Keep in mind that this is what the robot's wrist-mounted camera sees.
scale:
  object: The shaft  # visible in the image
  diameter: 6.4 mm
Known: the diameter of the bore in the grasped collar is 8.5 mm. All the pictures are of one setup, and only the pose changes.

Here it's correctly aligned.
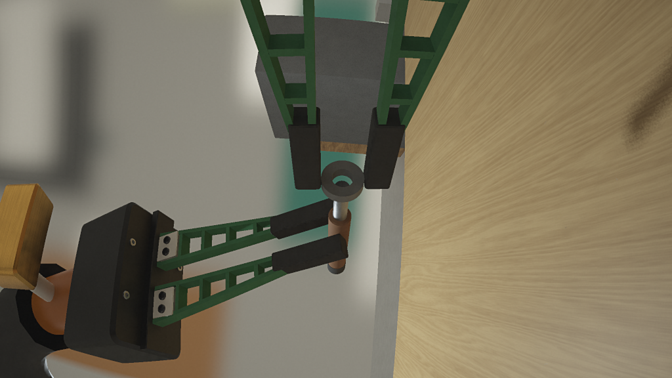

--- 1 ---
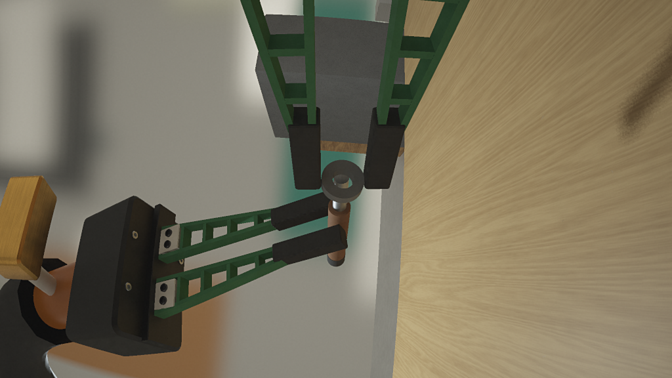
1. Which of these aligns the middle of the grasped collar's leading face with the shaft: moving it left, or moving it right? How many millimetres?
0 mm
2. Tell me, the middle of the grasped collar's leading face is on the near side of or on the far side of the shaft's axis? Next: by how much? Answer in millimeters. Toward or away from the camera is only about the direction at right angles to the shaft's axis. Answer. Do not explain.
5 mm to the near side
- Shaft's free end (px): (341, 177)
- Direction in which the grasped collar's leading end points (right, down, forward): [-0.11, 0.43, 0.89]
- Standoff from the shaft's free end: 3 mm

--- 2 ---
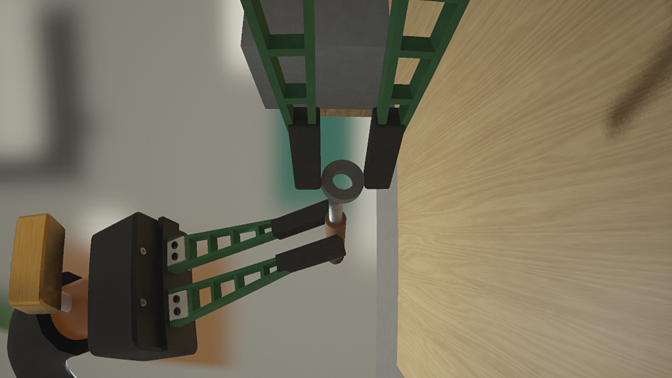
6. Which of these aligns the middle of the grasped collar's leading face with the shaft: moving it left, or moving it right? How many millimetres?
2 mm left
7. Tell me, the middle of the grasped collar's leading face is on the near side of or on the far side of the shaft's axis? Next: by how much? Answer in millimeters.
1 mm to the near side
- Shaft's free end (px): (335, 198)
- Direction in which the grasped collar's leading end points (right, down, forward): [-0.13, 0.37, 0.92]
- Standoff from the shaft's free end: 15 mm

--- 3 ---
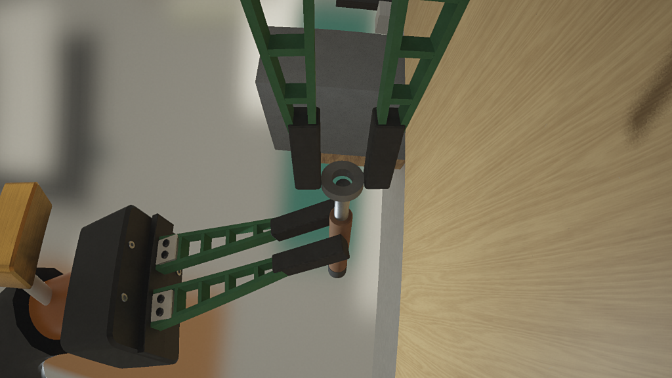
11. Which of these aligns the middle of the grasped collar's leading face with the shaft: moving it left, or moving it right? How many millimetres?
0 mm
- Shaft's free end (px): (343, 185)
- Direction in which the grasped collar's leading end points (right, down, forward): [-0.02, 0.56, 0.83]
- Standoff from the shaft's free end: 1 mm

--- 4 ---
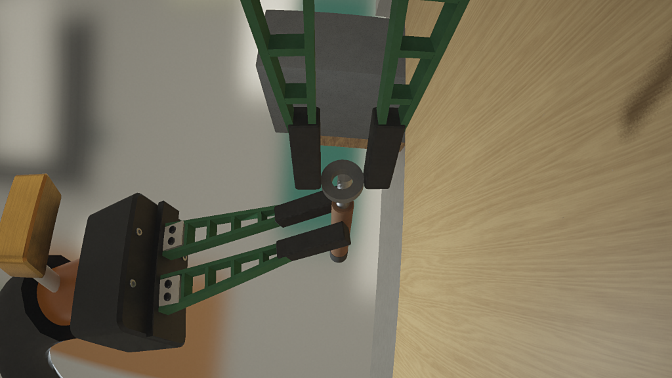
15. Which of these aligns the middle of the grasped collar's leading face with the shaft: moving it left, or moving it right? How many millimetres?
1 mm right
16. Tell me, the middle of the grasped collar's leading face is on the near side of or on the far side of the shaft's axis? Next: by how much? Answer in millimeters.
7 mm to the near side
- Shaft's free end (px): (345, 175)
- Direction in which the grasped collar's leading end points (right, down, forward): [0.04, 0.38, 0.92]
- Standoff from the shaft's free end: 4 mm

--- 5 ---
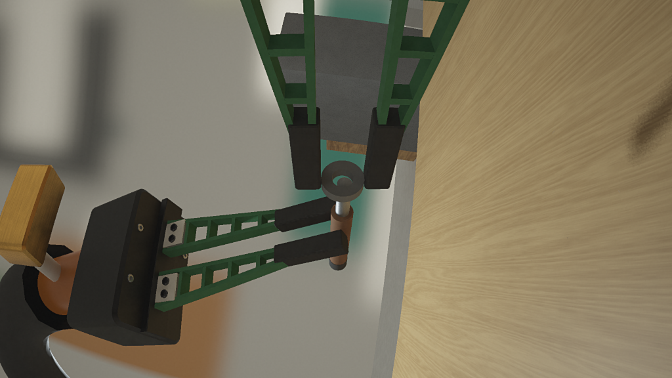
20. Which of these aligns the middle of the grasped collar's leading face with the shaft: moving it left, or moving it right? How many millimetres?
1 mm right
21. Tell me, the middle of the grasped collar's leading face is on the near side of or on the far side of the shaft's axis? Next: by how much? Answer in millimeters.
3 mm to the near side
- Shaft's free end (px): (344, 183)
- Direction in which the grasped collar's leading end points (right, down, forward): [-0.03, 0.53, 0.85]
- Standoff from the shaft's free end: 5 mm

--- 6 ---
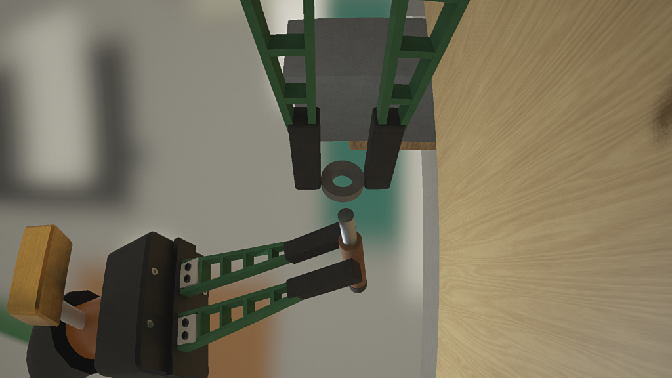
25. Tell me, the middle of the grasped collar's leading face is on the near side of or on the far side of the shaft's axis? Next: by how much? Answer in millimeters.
12 mm to the far side
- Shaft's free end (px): (345, 215)
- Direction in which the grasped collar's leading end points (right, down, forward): [-0.02, 0.53, 0.85]
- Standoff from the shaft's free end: 3 mm
